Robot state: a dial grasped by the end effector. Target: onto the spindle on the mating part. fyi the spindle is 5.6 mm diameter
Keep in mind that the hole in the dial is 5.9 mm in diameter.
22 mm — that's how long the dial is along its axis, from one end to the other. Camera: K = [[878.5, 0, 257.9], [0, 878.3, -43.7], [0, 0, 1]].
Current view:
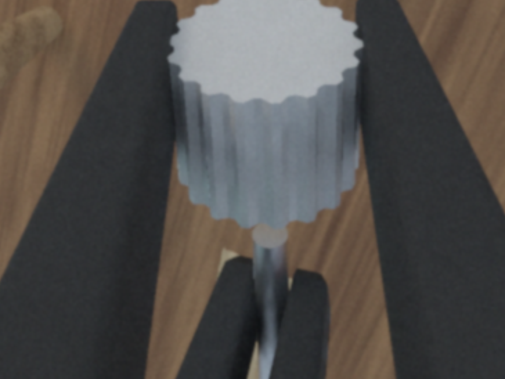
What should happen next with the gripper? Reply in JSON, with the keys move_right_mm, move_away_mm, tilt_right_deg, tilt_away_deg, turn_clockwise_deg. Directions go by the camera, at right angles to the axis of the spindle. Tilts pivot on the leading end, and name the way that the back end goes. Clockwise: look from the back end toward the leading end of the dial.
{"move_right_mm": 0.0, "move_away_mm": 0.0, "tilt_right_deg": 0, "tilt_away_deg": 0, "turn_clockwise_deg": 0}
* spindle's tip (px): (270,234)
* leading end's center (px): (267,161)
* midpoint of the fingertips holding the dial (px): (267,37)
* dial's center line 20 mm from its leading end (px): (264,51)
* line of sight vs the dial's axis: 48°
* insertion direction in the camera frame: [0.03, 0.87, 0.49]
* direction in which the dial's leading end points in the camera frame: [0.03, 0.87, 0.49]
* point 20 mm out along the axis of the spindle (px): (267,135)
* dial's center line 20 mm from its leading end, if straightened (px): (264,51)
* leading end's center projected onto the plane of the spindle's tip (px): (270,234)
